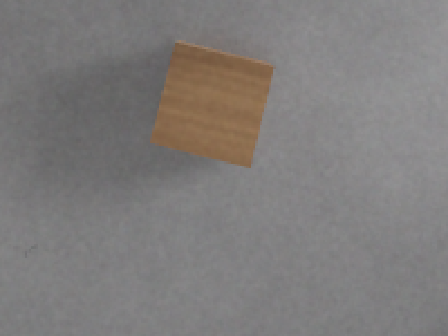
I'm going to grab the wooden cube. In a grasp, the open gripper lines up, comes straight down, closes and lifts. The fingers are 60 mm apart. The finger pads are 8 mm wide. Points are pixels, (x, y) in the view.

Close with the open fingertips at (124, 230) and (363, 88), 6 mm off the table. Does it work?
No
